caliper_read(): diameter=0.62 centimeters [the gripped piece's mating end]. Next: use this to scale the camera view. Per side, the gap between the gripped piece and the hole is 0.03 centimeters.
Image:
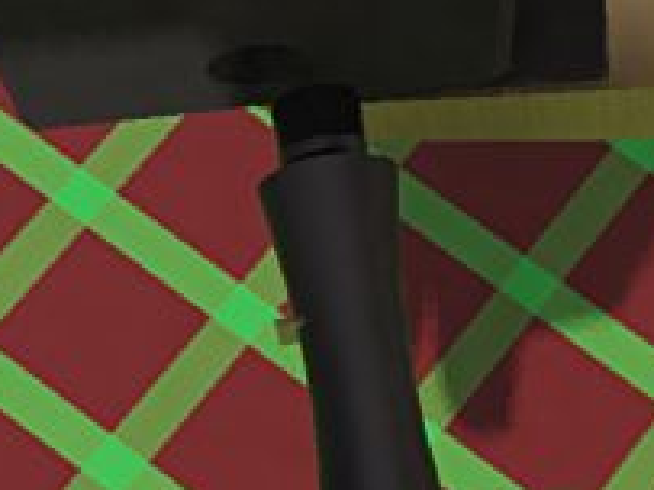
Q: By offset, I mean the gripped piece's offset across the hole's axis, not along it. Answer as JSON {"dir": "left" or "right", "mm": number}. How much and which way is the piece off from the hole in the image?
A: {"dir": "right", "mm": 3}
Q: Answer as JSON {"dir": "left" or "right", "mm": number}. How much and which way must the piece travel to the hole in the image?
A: {"dir": "left", "mm": 3}
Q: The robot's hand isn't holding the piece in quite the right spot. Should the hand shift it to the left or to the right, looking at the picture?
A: It should shift it to the left.
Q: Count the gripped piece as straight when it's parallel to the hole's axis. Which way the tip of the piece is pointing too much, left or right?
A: It points too much to the left.
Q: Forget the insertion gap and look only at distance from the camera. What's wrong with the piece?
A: Too far from the camera.
